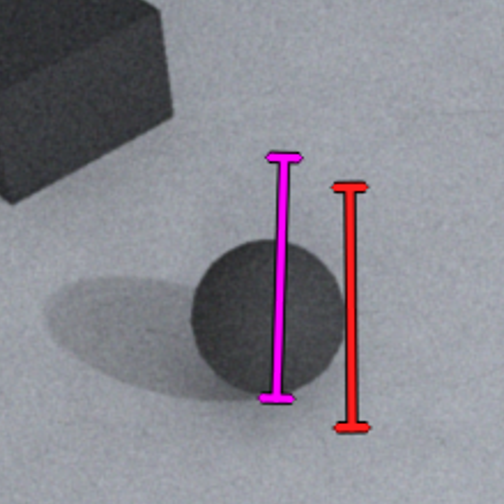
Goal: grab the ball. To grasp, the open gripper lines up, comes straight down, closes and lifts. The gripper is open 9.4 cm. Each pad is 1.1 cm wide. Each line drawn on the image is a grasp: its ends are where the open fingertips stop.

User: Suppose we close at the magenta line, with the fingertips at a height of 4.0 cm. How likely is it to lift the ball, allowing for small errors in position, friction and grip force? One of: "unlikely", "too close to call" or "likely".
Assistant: unlikely
